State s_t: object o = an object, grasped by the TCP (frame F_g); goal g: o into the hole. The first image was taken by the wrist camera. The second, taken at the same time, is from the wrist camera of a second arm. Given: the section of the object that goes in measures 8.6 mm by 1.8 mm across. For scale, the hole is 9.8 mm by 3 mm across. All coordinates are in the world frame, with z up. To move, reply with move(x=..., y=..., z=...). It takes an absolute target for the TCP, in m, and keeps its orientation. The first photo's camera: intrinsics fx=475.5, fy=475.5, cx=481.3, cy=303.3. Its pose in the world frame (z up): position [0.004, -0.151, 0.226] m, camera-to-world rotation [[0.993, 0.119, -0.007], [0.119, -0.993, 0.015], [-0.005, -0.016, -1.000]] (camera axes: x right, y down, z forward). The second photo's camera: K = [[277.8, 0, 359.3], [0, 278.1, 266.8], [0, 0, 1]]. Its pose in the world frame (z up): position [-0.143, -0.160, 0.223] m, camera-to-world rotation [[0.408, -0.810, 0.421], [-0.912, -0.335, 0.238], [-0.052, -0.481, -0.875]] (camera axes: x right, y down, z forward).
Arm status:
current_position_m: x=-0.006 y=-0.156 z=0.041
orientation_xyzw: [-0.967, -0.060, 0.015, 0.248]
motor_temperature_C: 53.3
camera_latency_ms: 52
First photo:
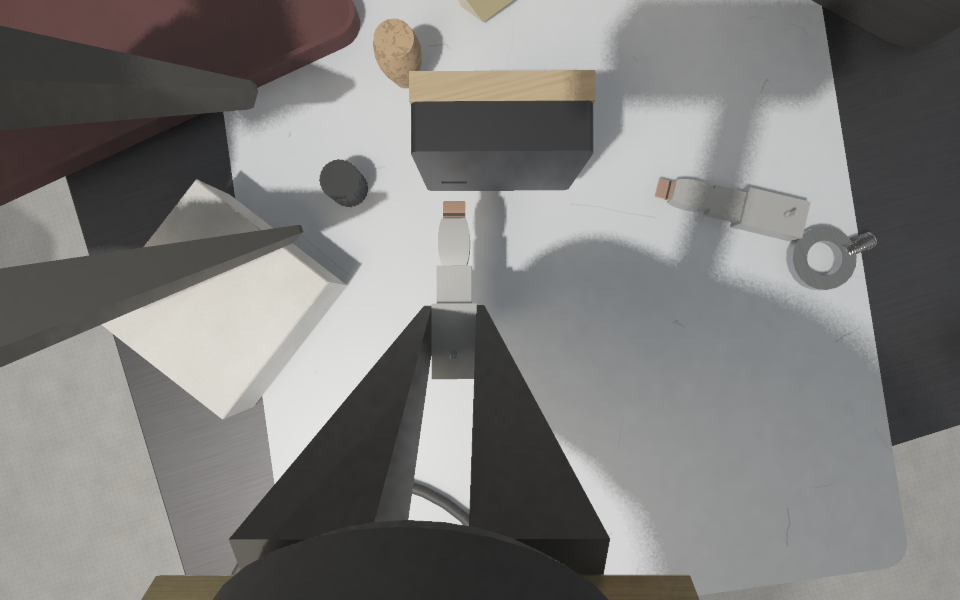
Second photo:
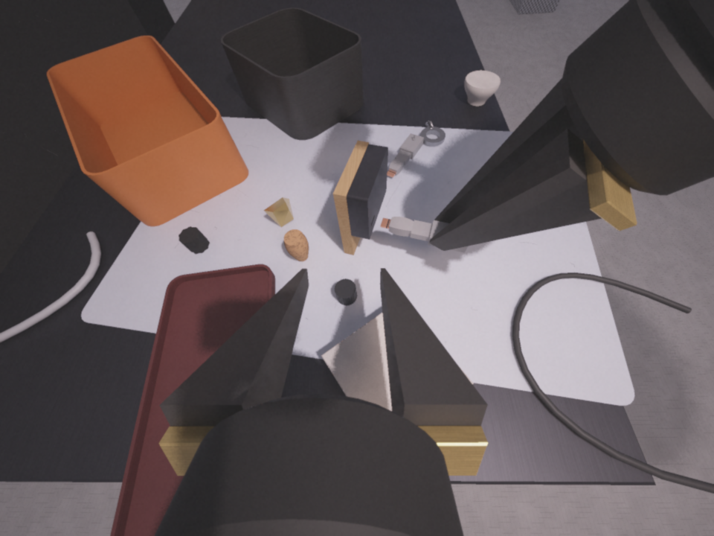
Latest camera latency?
52 ms
